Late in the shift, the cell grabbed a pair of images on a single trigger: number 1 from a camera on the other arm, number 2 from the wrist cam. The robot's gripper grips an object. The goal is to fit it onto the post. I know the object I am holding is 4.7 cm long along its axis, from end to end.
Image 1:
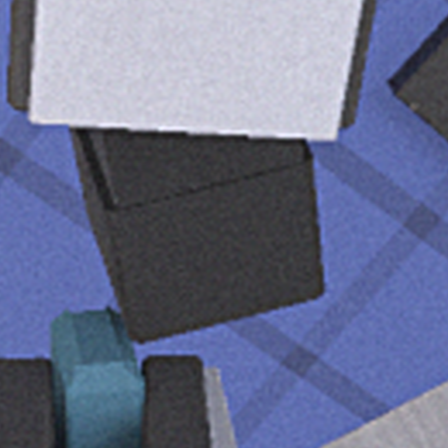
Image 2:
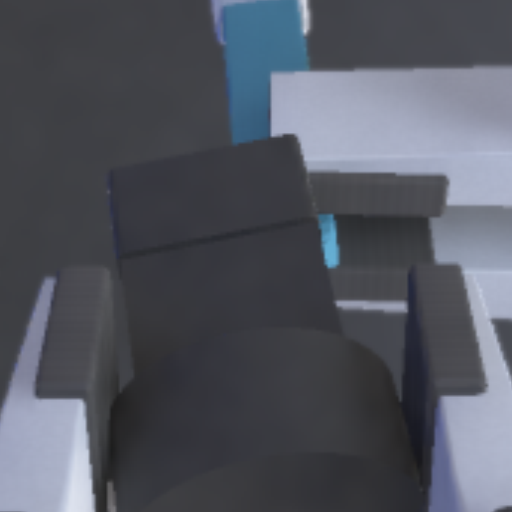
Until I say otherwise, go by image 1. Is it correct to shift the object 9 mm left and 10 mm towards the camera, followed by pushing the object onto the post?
No. Tilt the object's rear end 9 deg right and 6 deg away from the camera, pivoting on its leading end. Then make that move, and guide it straight on.

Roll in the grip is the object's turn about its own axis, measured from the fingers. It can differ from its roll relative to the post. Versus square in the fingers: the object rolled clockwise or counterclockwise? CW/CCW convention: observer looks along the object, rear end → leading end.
Counterclockwise
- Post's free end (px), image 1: (95, 336)
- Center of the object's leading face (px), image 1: (200, 250)
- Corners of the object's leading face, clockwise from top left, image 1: (84, 207), (262, 161), (329, 298), (132, 349)
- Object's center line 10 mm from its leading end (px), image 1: (186, 154)
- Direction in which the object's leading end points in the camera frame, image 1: [0.17, 0.69, 0.71]
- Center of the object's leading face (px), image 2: (212, 204)
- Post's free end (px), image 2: (290, 257)
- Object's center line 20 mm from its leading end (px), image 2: (235, 331)
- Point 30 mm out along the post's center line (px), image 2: (310, 422)
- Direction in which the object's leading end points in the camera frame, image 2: [-0.15, -0.78, 0.61]
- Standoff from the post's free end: 3 mm
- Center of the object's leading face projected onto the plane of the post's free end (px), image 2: (211, 192)
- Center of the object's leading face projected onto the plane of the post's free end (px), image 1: (199, 275)

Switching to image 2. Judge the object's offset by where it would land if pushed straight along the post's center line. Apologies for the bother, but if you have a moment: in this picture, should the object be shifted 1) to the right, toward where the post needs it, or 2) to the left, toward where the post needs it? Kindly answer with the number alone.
1

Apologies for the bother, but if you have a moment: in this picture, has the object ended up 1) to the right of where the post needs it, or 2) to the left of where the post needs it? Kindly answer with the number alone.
2
